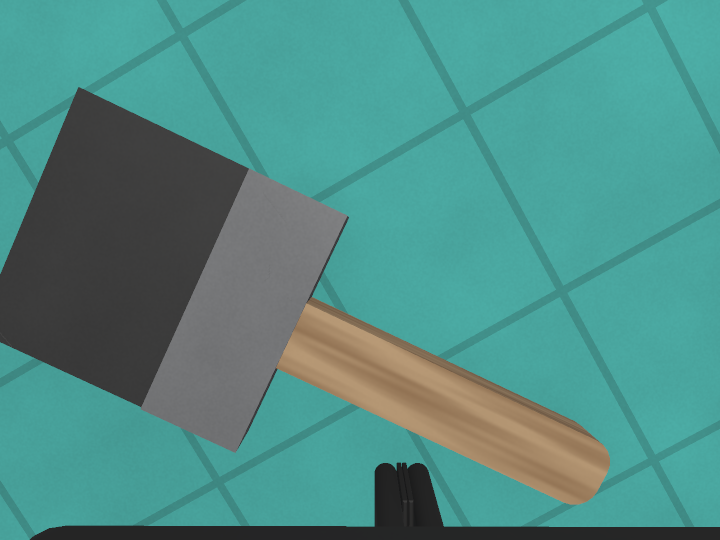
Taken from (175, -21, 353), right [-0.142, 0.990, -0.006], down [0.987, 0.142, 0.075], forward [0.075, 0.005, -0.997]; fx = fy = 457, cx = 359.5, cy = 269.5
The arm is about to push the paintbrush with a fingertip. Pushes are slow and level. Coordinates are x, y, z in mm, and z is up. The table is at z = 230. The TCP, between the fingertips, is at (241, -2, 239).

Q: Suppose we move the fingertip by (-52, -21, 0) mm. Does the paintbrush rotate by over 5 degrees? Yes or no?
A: Yes

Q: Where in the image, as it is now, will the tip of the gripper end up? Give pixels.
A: (348, 291)

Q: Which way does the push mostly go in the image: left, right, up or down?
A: up

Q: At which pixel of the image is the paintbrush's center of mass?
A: (257, 313)

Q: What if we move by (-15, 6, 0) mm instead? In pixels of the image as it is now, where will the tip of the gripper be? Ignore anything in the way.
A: (433, 446)

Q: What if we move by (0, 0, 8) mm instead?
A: (403, 515)

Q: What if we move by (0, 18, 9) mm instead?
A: (478, 529)
